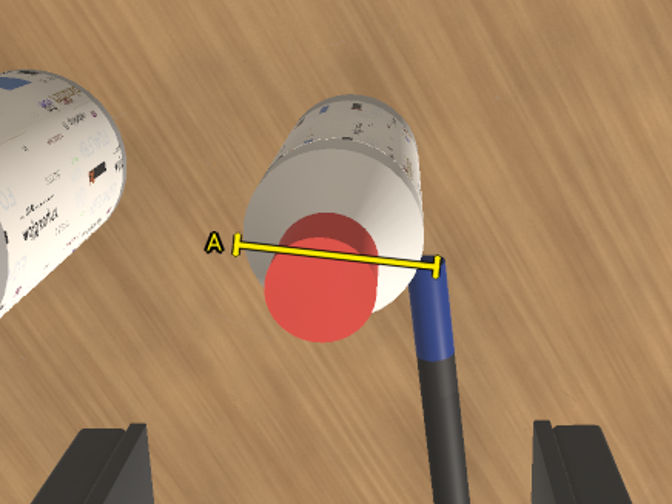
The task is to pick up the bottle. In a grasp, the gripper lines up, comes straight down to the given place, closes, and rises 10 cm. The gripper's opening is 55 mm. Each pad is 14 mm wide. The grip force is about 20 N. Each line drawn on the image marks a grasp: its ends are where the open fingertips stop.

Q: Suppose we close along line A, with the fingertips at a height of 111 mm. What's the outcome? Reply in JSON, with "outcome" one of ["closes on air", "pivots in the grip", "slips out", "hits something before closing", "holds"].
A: {"outcome": "holds"}
